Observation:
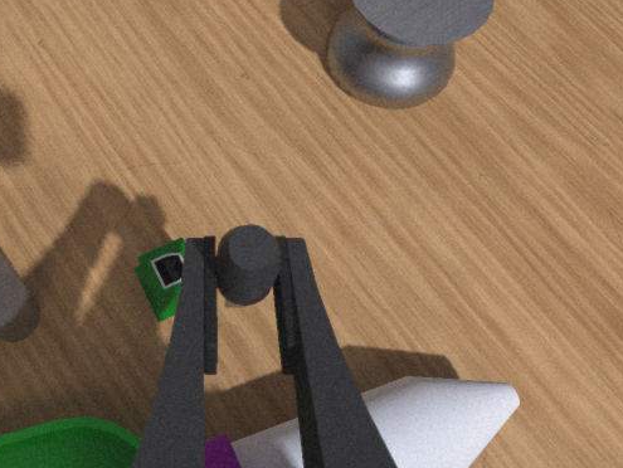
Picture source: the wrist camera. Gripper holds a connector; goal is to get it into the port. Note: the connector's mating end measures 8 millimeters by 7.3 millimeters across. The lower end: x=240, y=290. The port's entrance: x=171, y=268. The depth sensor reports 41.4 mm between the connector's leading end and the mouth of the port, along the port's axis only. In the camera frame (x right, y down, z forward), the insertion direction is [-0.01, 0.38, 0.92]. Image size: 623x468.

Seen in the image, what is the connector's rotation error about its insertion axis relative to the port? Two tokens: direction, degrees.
clockwise 26.4
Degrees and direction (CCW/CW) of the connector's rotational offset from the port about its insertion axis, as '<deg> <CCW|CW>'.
26.4 CW
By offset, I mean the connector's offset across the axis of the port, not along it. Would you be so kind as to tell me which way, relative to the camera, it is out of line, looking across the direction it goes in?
Toward the camera
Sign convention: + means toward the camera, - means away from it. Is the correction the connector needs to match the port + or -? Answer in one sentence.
The correction is -.
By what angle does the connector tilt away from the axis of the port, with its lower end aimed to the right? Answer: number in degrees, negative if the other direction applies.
0.7
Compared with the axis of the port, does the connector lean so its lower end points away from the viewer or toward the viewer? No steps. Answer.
Away
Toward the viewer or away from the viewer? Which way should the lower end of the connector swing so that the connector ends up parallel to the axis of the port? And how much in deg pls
Toward, 3.5°
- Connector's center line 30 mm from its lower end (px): x=250, y=249
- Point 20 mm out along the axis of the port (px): x=168, y=244
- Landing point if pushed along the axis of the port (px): x=230, y=331
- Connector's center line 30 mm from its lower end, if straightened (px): x=252, y=239
